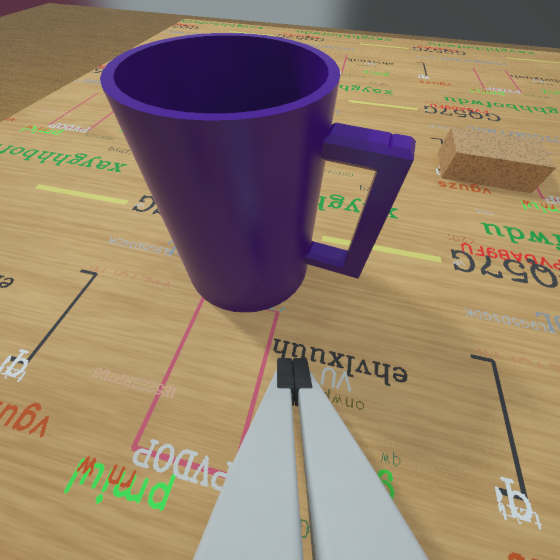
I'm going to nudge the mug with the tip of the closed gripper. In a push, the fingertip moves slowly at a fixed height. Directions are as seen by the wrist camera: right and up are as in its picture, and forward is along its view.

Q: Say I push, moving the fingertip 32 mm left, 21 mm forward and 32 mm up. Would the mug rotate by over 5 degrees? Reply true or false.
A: true

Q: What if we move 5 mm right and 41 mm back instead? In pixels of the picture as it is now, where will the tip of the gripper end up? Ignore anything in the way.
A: (316, 412)
